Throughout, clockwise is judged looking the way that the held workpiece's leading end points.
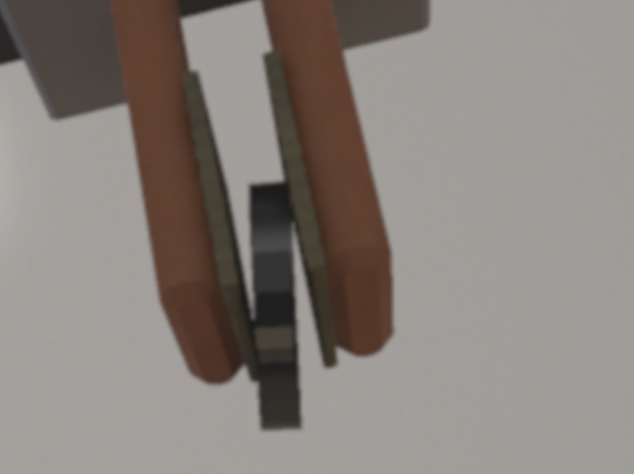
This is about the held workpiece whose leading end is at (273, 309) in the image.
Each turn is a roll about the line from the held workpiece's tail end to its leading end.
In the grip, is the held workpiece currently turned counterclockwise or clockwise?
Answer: counterclockwise
